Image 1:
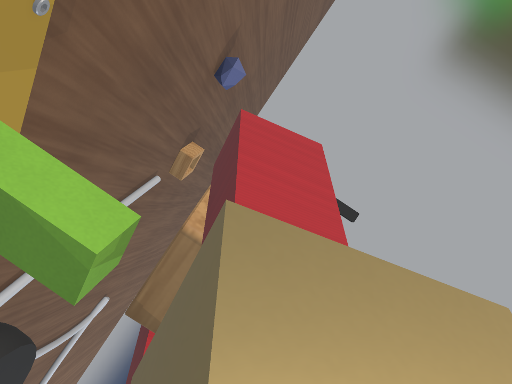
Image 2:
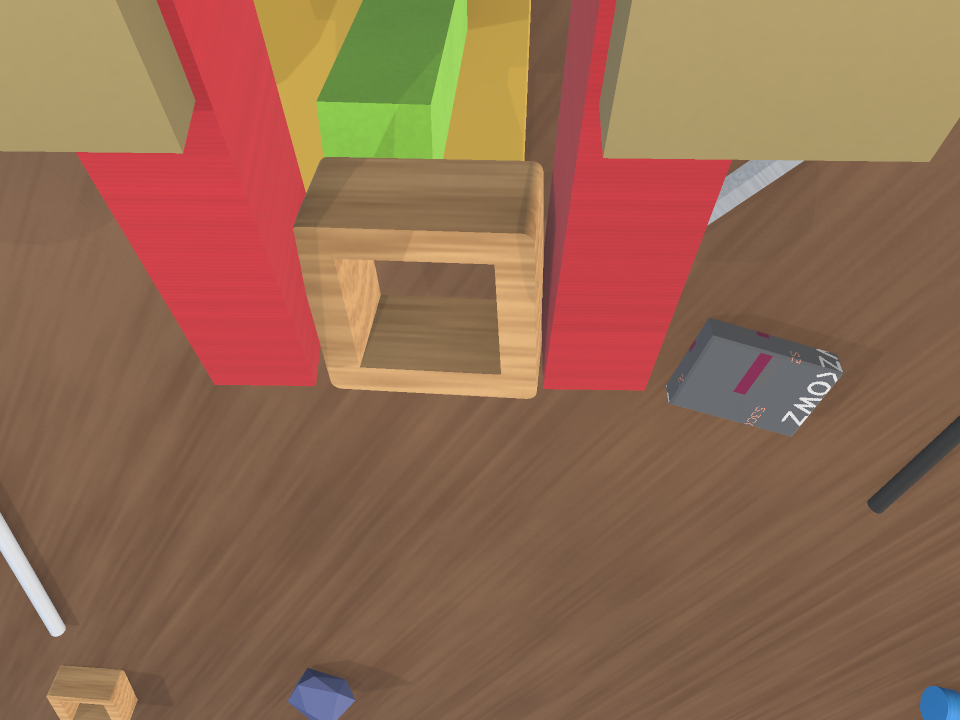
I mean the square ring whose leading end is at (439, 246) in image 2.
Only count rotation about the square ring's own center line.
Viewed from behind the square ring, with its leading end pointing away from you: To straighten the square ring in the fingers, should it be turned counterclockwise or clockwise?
clockwise
